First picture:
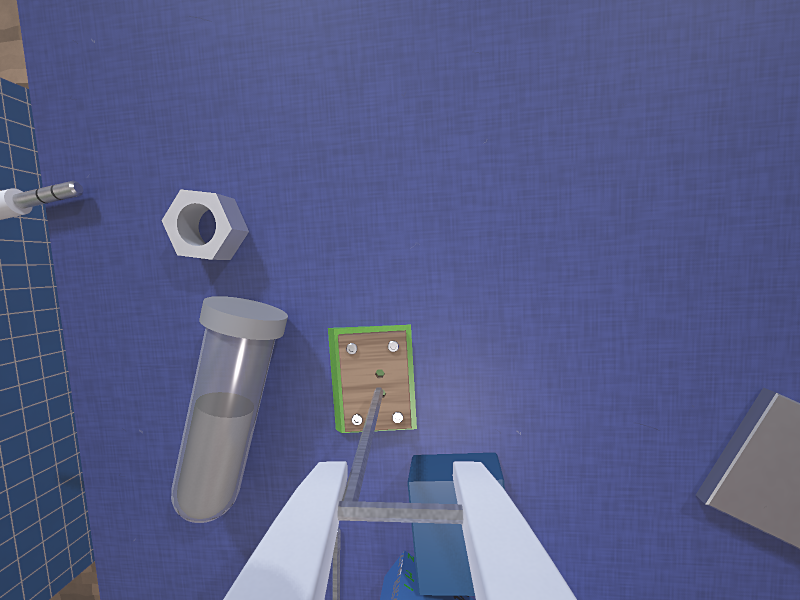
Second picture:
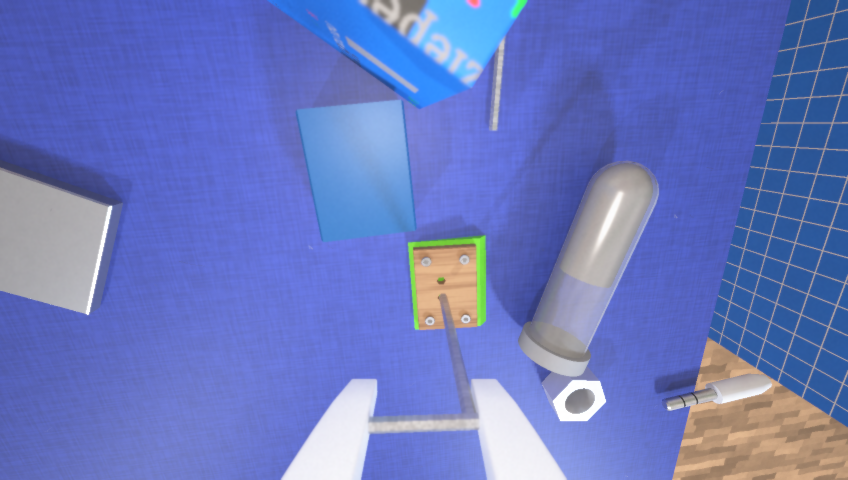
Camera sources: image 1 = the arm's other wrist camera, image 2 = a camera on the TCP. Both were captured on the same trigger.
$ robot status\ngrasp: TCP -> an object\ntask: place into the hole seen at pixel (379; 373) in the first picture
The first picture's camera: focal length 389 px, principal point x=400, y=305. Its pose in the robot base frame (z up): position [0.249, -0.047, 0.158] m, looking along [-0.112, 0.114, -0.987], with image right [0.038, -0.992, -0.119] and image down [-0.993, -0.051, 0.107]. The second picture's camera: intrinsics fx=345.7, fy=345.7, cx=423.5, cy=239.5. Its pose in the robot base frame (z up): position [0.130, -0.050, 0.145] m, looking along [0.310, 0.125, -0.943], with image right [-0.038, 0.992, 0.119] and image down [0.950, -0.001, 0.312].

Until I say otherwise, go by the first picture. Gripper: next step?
Tilt the object's rear end 3° nearer to the camera, pivoting on its tip. Twist it 3° anticlockwise, as seen from its rear end. Shift the object 1.0 mm to the left and 4.5 mm nearer to the camera. Then slide it straight in.

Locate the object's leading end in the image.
x=379, y=391

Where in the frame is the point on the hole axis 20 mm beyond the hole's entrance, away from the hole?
x=376, y=389

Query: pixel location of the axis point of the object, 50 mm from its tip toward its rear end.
x=360, y=461

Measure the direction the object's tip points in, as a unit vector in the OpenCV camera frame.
[0.04, -0.15, 0.99]

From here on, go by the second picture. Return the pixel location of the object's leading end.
x=443, y=296

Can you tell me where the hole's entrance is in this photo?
x=442, y=297

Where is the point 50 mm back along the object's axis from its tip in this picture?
x=459, y=370

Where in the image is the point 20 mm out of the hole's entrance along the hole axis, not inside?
x=444, y=321

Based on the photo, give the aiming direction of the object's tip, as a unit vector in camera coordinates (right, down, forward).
[-0.04, -0.27, 0.96]

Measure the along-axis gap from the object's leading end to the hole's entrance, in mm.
7.6 mm

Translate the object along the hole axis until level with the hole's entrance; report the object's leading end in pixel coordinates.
x=442, y=288

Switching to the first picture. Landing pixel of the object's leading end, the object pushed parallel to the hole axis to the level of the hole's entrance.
x=380, y=385
